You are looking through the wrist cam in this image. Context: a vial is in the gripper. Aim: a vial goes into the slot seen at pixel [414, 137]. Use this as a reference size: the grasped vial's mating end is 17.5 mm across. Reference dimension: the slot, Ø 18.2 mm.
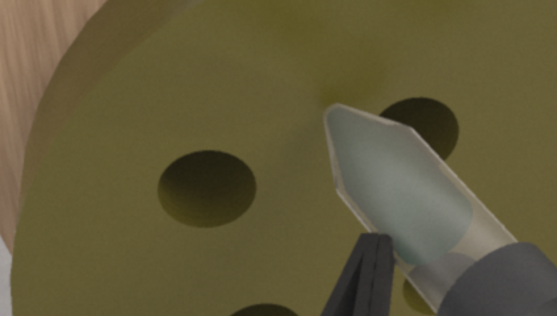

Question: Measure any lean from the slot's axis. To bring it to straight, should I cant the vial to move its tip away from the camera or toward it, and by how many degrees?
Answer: Tip away from the camera, 13.6°
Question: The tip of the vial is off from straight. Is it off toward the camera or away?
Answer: toward
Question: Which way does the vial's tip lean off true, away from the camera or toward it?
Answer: Toward
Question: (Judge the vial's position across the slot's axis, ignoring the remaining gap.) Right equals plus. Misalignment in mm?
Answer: -12.9 mm
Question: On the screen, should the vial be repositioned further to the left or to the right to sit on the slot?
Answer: It should be repositioned further to the right.
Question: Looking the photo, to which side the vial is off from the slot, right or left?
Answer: Left
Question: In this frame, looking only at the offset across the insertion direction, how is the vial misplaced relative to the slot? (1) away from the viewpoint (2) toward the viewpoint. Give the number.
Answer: 2
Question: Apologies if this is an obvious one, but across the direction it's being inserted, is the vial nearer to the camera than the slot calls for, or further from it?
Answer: nearer
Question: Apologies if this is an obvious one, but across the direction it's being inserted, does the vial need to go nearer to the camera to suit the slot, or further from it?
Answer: further
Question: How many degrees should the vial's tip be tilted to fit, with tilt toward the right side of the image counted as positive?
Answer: 17.8°
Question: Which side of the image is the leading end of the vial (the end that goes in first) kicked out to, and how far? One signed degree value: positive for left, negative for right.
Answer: 17.8°
